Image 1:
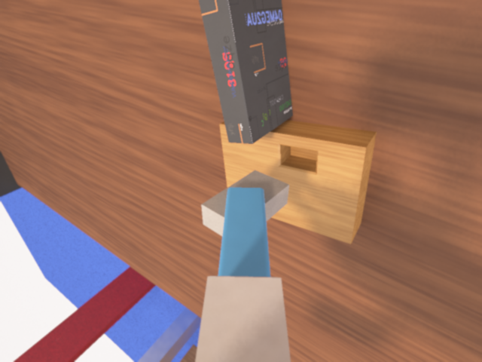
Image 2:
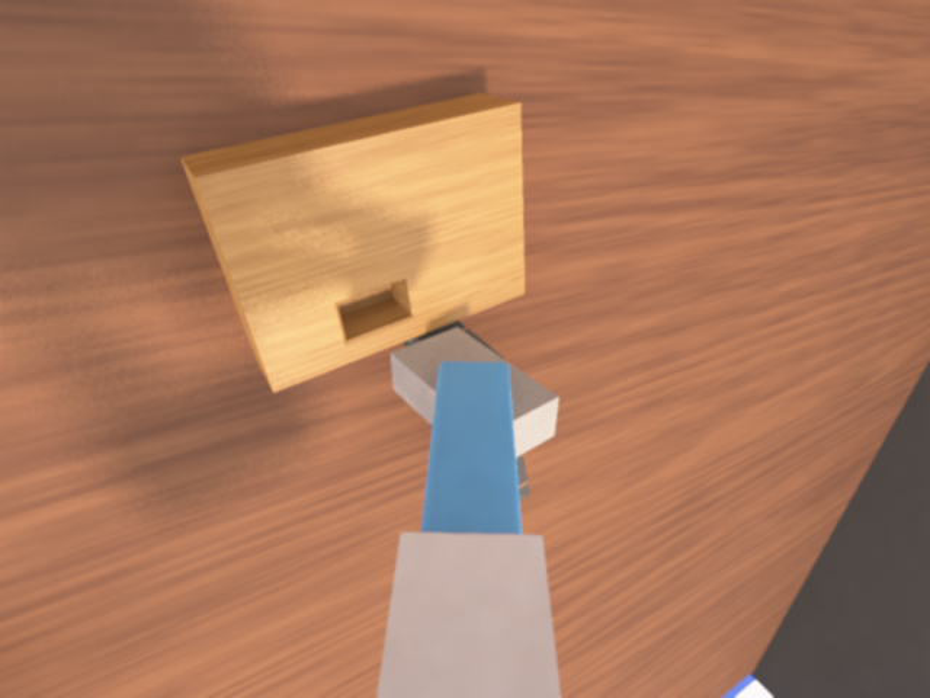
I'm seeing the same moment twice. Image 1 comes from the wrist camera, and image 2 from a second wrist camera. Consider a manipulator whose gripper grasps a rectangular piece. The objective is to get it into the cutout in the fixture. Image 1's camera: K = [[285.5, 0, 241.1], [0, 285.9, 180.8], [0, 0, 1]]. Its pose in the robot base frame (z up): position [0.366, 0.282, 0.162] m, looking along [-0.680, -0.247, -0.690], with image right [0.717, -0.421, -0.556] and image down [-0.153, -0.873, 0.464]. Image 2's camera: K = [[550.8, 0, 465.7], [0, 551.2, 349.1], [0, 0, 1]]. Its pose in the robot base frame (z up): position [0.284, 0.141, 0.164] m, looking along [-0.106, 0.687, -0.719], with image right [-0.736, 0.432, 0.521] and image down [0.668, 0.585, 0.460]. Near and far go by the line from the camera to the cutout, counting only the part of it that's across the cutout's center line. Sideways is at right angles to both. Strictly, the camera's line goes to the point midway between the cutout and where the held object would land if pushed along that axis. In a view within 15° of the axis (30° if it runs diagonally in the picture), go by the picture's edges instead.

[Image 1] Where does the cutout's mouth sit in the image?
(297, 159)
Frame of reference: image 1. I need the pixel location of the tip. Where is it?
(270, 186)
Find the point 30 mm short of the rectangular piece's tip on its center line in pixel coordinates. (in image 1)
(231, 215)
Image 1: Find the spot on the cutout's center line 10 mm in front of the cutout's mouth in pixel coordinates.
(289, 166)
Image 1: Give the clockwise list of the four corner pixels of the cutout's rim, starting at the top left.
(279, 145), (316, 152), (315, 173), (279, 165)
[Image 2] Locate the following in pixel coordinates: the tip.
(425, 358)
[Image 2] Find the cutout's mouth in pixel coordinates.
(377, 311)
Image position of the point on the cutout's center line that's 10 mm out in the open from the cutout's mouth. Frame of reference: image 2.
(391, 325)
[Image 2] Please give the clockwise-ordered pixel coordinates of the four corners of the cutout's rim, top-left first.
(338, 304), (407, 280), (413, 317), (347, 342)
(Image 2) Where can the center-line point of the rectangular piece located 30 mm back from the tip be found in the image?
(499, 417)
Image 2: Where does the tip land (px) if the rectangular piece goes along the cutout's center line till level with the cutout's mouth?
(377, 308)
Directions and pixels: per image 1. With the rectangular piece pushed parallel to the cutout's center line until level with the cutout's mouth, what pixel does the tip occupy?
(297, 160)
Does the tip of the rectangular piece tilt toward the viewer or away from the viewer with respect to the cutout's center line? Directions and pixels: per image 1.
toward
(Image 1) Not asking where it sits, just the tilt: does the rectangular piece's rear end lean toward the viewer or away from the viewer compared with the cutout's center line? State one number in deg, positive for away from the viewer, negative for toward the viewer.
3
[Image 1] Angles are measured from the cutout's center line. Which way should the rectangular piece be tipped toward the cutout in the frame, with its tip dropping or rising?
rising
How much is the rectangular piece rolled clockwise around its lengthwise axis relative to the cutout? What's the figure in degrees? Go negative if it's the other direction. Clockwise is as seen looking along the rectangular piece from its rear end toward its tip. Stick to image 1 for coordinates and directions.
5
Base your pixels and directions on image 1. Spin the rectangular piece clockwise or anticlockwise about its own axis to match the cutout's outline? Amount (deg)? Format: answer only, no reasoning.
anticlockwise, 5°
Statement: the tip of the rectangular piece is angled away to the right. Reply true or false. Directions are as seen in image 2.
false
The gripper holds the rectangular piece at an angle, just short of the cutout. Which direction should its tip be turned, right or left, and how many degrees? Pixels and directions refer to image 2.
Right, 5 degrees
